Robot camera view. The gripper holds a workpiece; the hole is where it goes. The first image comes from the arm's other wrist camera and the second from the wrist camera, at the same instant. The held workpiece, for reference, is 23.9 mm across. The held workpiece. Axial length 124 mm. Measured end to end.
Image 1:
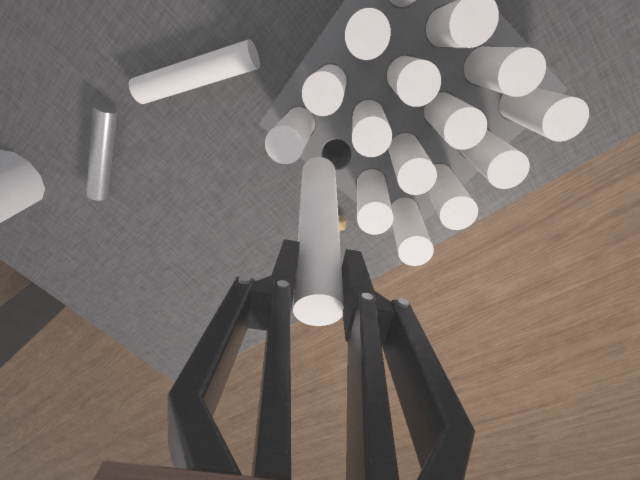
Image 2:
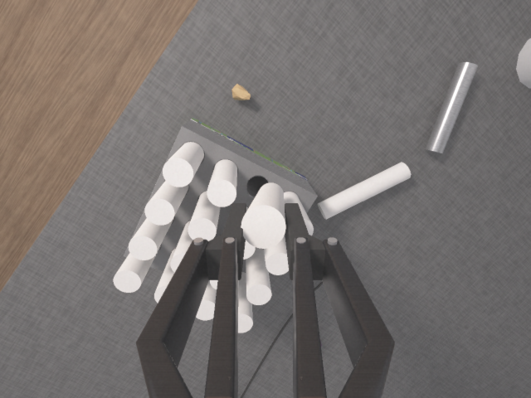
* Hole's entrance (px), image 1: [336, 154]
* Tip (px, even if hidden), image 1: [318, 171]
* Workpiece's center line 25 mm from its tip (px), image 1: [318, 190]
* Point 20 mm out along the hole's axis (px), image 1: [335, 161]
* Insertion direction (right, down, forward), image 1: [0.09, -0.48, 0.87]
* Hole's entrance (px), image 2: [258, 187]
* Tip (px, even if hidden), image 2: [271, 195]
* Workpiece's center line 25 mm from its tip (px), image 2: [270, 199]
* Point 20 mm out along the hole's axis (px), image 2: [259, 193]
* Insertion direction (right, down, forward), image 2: [-0.08, -0.35, 0.93]
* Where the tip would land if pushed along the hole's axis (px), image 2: [267, 183]
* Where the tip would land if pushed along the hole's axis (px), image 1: [322, 157]

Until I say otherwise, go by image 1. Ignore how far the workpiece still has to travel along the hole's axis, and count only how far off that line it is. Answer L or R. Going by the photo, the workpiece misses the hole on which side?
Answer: L

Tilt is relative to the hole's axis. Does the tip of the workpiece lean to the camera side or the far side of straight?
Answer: It leans to the camera side, by 12°.

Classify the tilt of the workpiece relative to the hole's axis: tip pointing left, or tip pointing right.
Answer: Left

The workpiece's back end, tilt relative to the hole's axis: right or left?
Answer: Right

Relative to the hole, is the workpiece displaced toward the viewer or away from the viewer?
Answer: Away from the viewer

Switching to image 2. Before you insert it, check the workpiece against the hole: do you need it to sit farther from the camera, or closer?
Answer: Farther

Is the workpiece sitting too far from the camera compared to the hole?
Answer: No
